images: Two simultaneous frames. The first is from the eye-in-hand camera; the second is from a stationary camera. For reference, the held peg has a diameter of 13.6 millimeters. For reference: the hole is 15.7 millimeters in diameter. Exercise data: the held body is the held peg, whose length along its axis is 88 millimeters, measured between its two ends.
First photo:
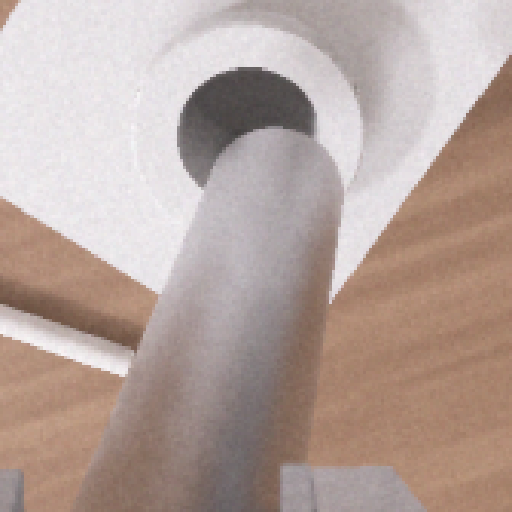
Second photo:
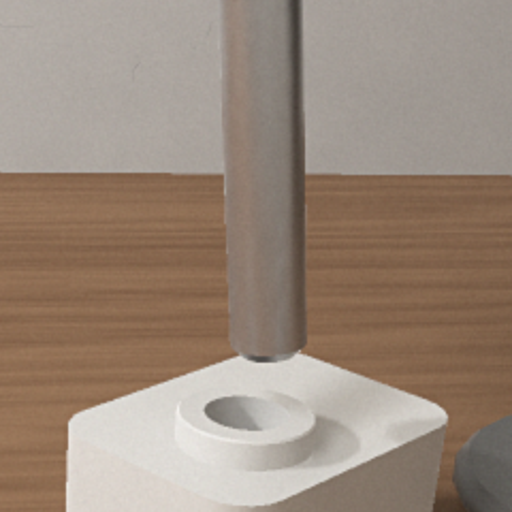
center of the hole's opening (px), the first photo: (248, 136)
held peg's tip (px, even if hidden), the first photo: (278, 186)
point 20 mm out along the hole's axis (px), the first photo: (249, 201)
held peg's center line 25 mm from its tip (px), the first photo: (251, 285)
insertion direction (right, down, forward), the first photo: [-0.01, -0.21, 0.98]
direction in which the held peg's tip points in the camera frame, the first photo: [0.10, -0.21, 0.97]
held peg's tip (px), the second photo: (268, 353)
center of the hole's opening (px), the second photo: (246, 412)
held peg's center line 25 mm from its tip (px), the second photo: (265, 214)
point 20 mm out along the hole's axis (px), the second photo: (256, 308)
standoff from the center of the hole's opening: 12.4 mm
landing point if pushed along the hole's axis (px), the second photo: (262, 417)
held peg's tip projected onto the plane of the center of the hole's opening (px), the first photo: (275, 147)
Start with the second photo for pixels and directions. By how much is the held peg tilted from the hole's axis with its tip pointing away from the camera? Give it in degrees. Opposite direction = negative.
-1
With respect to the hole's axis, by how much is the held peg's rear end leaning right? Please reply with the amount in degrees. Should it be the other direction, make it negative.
-7
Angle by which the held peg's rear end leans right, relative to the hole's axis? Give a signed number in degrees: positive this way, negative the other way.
-7
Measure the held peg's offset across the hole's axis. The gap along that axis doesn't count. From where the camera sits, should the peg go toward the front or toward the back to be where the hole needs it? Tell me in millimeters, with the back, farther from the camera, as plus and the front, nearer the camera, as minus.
+1.4 mm
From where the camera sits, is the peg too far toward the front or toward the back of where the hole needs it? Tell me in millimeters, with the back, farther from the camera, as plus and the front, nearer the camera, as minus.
-1.4 mm
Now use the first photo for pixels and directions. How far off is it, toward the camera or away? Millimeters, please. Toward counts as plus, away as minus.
-1.3 mm
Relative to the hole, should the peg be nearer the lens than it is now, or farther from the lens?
Nearer
